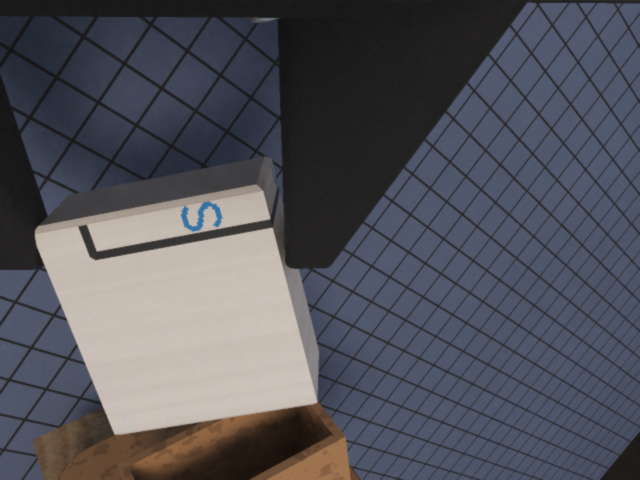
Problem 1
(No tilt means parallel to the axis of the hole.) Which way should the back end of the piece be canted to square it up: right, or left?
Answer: It should be canted right.
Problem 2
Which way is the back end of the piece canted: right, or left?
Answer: It's canted left.
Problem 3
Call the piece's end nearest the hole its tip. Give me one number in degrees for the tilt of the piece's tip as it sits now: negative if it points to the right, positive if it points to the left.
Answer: -2°
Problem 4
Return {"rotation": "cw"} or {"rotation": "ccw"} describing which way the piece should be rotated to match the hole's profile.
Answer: {"rotation": "ccw"}
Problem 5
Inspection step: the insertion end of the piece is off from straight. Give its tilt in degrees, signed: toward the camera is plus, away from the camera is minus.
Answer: 13°
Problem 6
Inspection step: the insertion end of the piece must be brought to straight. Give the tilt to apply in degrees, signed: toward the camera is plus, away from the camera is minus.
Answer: -13°
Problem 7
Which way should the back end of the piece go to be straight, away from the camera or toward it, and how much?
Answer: Toward the camera, 13 degrees.
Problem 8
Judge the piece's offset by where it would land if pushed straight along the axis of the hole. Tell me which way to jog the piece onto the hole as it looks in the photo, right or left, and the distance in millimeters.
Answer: Left, 1.0 millimeters
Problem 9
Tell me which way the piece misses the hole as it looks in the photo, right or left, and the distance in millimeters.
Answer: Right, 1.0 millimeters
